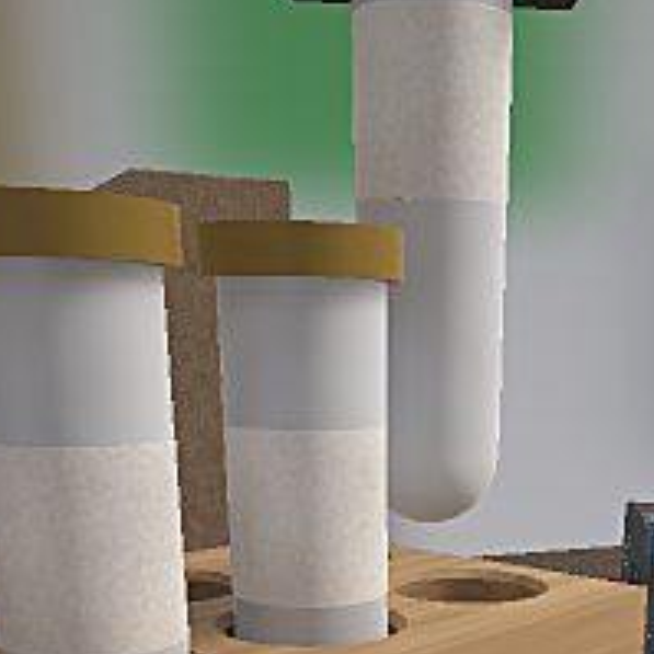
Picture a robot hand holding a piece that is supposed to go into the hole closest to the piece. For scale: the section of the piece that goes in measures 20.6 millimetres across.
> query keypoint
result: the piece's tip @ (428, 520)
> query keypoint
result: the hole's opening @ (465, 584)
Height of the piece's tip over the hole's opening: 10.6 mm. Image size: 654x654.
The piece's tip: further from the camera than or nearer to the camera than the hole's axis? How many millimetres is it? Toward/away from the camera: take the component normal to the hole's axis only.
Can't tell exactly from this view: somewhere between 12.0 mm nearer and 1.0 mm nearer. A closer look or another angle would help.
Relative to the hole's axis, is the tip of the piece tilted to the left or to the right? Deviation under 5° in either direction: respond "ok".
ok
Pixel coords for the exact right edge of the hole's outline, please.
(539, 586)
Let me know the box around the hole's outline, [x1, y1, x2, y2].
[391, 570, 539, 601]
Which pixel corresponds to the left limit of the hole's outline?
(391, 583)
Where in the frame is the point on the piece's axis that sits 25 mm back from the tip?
(429, 344)
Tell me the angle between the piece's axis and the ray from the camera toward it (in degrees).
79
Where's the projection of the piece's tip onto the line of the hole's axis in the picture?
(466, 517)
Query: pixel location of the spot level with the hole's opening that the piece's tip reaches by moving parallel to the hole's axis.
(427, 589)
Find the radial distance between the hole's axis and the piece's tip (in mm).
7.1
